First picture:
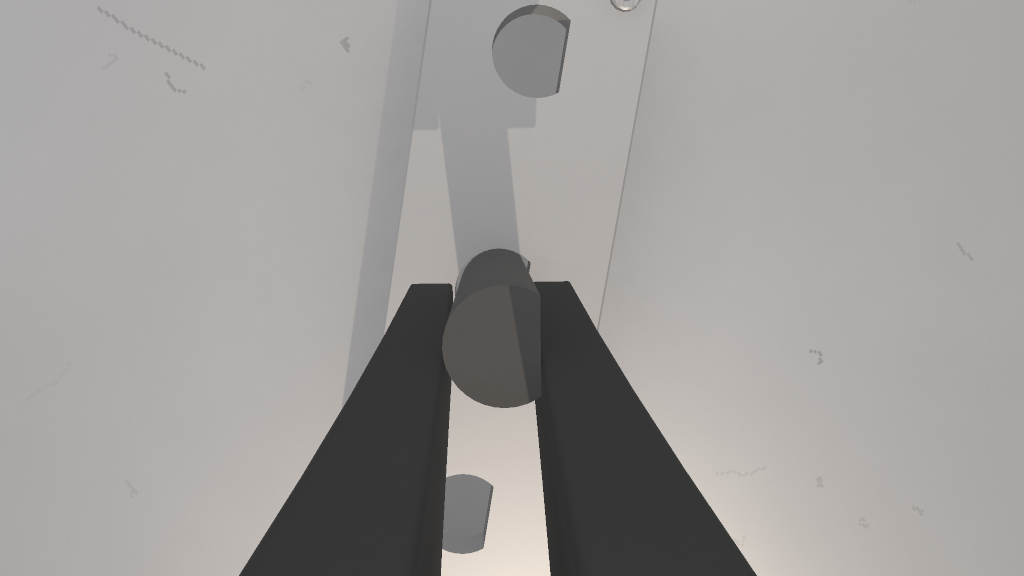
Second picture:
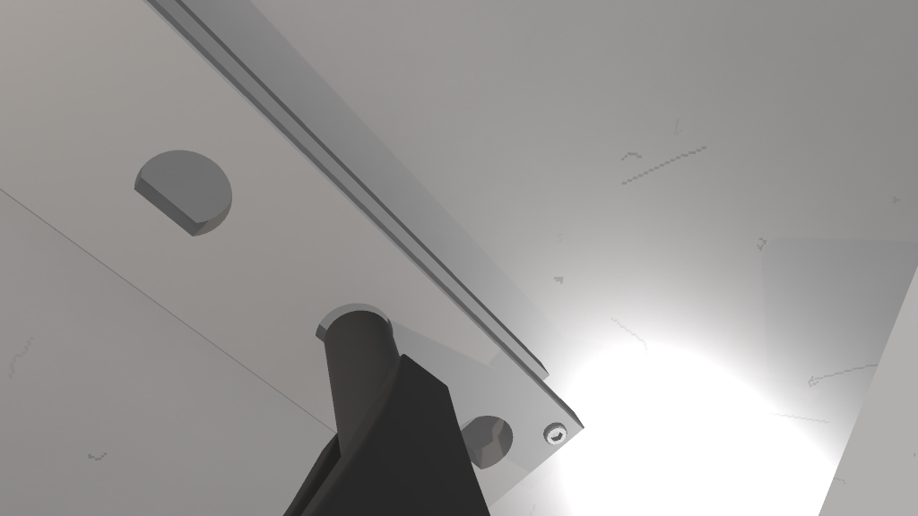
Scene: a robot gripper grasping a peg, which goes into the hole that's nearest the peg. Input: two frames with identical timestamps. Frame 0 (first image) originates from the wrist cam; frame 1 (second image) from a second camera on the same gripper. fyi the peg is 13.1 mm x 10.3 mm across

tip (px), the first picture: (498,286)
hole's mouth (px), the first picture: (498,291)
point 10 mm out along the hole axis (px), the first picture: (499,300)
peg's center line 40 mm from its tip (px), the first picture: (503,330)
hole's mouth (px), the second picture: (354,337)
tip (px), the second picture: (358,340)
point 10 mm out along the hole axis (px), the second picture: (360,366)
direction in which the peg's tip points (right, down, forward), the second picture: [-0.26, -0.40, 0.88]
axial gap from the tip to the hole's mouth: 0.2 mm
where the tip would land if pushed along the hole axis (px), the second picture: (358,339)
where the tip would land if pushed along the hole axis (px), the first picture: (498,286)
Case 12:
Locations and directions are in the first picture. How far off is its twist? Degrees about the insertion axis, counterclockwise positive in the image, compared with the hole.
+10
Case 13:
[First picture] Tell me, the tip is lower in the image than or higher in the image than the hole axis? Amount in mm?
higher, 0.9 mm
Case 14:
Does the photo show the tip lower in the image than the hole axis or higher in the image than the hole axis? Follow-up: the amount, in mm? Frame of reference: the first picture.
higher, 0.9 mm
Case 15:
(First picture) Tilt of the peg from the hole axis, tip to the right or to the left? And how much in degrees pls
right, 1°
